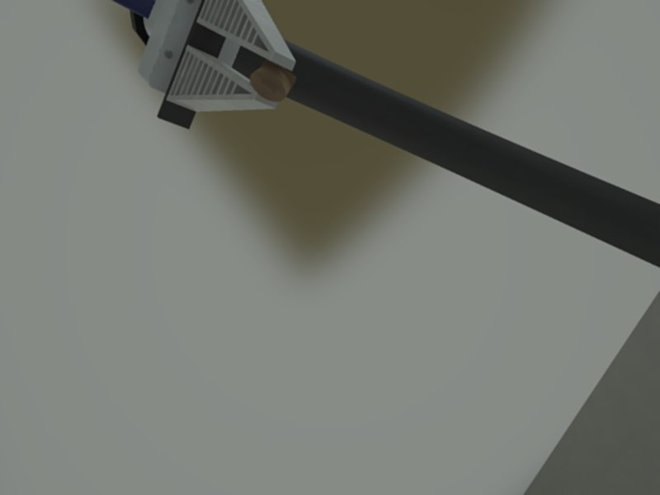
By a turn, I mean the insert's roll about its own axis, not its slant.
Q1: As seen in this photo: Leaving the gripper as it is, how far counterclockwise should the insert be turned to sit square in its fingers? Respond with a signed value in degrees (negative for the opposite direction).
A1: 10
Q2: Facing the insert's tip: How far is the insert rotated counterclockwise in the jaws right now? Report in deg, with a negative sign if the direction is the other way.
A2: -10
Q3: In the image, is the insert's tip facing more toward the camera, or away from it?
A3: Toward
